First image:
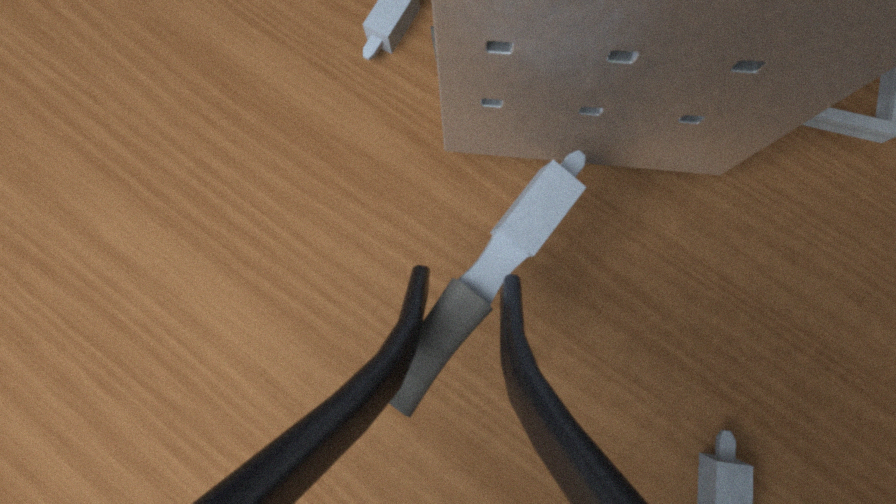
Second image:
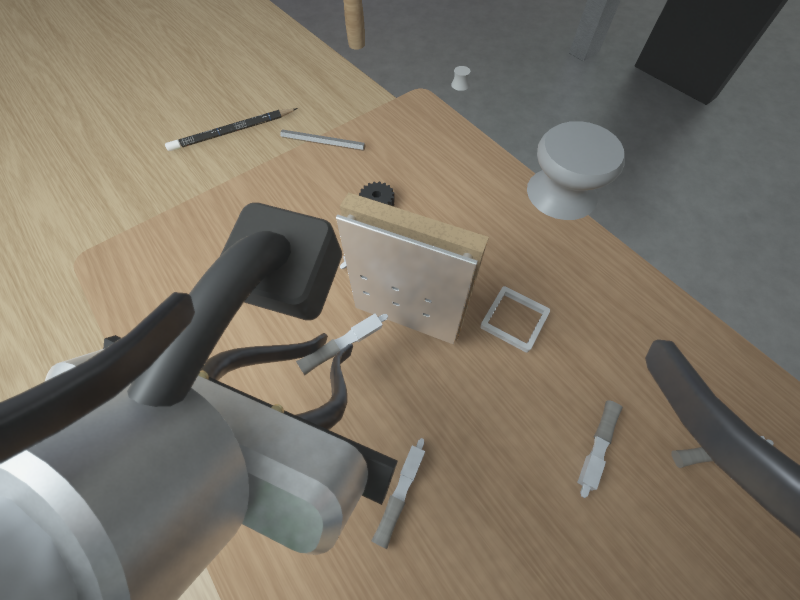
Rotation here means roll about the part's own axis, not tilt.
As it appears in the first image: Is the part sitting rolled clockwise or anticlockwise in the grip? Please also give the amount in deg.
12.0 degrees clockwise

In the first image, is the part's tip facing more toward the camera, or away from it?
Away

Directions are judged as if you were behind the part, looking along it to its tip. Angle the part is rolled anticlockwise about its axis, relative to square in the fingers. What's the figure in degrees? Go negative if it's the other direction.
-12.0

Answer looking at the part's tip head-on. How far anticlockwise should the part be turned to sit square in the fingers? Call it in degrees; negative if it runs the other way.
-12.0
